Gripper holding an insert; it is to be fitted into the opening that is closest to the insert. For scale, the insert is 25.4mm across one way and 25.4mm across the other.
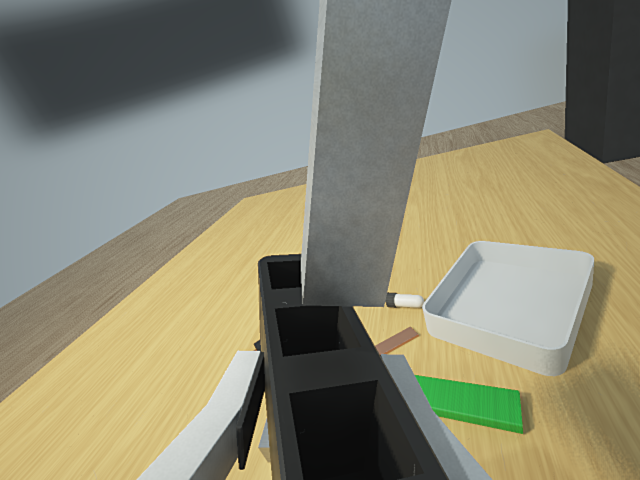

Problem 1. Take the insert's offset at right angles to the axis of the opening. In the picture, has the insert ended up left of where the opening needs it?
No
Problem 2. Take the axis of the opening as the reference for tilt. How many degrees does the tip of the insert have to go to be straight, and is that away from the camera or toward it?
3°, toward the camera
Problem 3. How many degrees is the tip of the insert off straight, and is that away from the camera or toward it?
3°, away from the camera
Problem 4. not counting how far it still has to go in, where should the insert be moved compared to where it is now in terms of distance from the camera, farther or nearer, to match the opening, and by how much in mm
nearer, 3.6 mm
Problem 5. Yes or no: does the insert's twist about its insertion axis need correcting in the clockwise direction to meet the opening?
No
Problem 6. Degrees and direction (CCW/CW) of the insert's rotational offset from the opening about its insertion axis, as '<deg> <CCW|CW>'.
8 CW
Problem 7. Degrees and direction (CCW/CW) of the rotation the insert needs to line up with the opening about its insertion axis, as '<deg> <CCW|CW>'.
8 CCW
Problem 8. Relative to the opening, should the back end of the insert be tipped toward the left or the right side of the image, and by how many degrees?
Toward the left side, 2 degrees
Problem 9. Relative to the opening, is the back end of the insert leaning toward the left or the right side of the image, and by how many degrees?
Toward the right side, 2 degrees
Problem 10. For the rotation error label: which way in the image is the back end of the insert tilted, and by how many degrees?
Right, 2°
